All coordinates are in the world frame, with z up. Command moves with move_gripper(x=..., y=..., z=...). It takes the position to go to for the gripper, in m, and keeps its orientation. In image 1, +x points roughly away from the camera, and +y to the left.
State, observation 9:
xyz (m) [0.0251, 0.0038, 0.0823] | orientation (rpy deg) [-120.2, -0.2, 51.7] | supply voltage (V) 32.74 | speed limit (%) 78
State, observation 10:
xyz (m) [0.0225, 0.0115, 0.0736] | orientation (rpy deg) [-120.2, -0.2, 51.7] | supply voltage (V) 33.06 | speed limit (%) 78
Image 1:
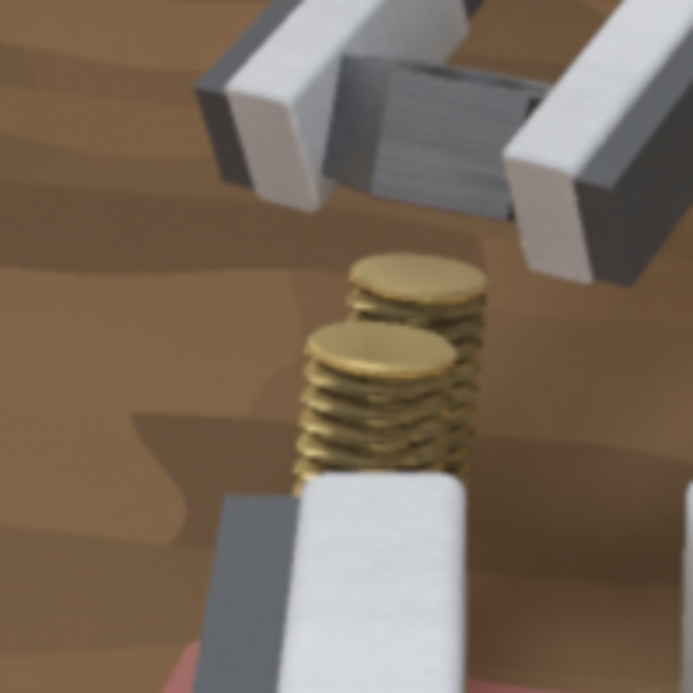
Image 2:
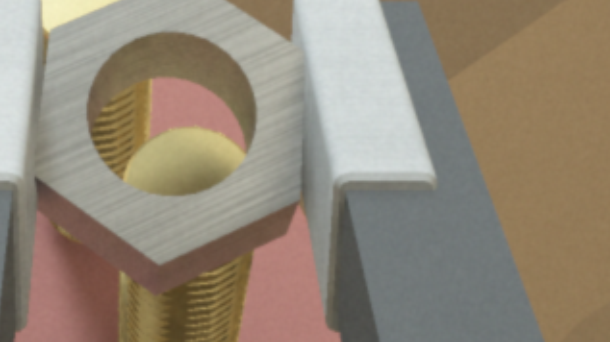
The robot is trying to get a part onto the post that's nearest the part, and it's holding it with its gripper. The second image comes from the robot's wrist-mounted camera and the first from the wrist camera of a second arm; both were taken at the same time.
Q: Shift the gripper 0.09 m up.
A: move_gripper(x=0.0225, y=0.0115, z=0.1636)

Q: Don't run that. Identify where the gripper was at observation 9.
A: [0.0251, 0.0038, 0.0823]

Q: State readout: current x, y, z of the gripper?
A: [0.0225, 0.0115, 0.0736]
